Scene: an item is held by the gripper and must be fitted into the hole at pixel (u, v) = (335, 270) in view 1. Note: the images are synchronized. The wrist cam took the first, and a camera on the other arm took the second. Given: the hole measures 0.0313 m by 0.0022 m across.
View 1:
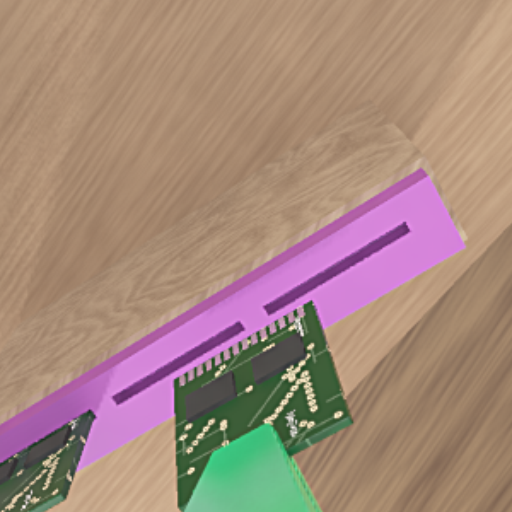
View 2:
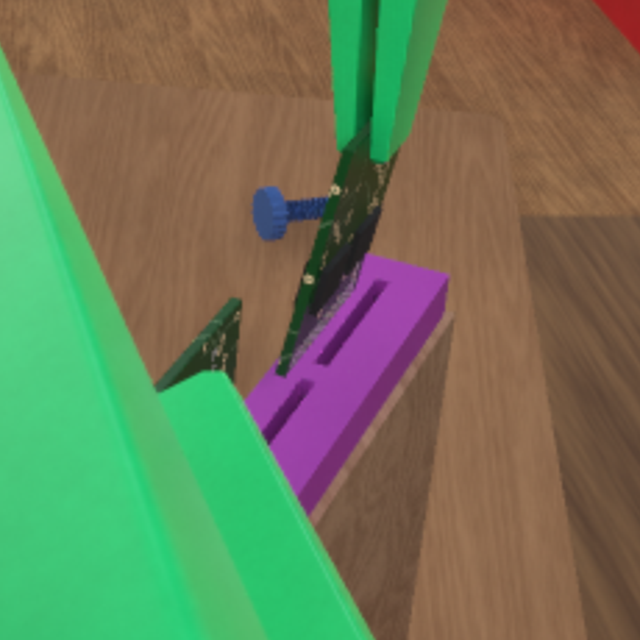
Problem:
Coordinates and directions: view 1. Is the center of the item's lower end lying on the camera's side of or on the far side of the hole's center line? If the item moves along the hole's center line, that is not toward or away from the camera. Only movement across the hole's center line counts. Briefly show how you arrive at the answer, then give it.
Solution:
View 1: leading end at x=243, y=343, hole at x=335, y=270
View 2: leading end at x=316, y=330, hole at x=353, y=320
Let g be the gap along the axis, d the offset away from view 1's camera, and s the offset to the right in view 1
s ≈ -19.2 mm
In view 1 it looks 7.7 mm out along the axis: 0.31 g + 0.94 d + 0.17 s = 7.7
In view 2 it looks -2.3 mm out along the axis: 0.87 g - 0.31 d + 0.38 s = -2.3
Solving: g = 8.9 mm, d = 8.7 mm
So: far side
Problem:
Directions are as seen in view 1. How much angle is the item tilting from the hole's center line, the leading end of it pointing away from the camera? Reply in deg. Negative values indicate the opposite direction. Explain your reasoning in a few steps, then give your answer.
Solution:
If it were straight, the item would be seen about 22° from end-on
It's seen about 30° from end-on
Its rear end leans 30 - 22 = 8° away from the camera, so its leading end points towards the camera
So: -8
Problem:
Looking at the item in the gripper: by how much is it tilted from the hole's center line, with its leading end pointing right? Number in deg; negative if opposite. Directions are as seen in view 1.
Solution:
-4
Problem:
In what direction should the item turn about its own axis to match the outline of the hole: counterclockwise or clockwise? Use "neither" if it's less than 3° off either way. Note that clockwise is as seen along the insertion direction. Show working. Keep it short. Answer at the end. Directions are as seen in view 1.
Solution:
Across its leading end, its midline runs from x=175, y=382 to x=313, y=302
Matched to the hole, that would run from x=176, y=382 to x=313, y=301
So it's rolled about 1° clockwise
So: neither
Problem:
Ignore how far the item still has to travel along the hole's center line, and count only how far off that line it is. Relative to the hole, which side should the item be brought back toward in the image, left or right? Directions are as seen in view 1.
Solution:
Right
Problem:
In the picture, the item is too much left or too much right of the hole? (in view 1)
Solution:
Too much left
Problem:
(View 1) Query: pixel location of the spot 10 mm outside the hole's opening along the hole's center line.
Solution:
x=340, y=286
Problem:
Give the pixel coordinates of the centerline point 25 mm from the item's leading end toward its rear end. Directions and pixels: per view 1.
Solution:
x=255, y=417
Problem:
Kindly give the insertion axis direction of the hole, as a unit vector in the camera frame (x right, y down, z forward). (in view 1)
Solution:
[0.00, -0.47, 0.88]
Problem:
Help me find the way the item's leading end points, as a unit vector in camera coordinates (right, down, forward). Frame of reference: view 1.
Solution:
[-0.09, -0.58, 0.81]
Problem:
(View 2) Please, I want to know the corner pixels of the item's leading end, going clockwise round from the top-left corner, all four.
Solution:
x=345, y=286, x=354, y=290, x=284, y=379, x=274, y=374
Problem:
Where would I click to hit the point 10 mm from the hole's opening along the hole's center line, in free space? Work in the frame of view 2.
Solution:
x=359, y=265
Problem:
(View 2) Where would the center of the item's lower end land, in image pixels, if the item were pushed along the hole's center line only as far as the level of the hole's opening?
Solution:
x=310, y=380
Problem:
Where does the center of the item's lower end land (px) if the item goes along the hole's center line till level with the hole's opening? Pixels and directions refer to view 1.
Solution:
x=243, y=326
